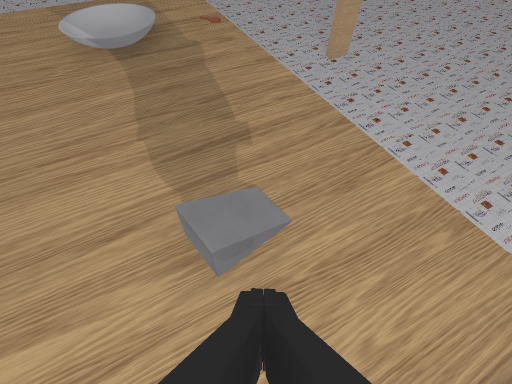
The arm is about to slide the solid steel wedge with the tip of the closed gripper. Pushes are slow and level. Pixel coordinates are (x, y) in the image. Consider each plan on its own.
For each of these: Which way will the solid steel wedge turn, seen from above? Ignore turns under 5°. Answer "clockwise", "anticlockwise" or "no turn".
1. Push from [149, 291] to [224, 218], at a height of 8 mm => clockwise
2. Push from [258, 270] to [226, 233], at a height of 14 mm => clockwise
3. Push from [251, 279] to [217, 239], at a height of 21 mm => clockwise
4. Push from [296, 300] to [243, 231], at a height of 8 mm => anticlockwise
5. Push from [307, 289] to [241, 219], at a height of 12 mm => anticlockwise
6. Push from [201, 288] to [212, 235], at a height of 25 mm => no turn
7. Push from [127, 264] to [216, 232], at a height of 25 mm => anticlockwise
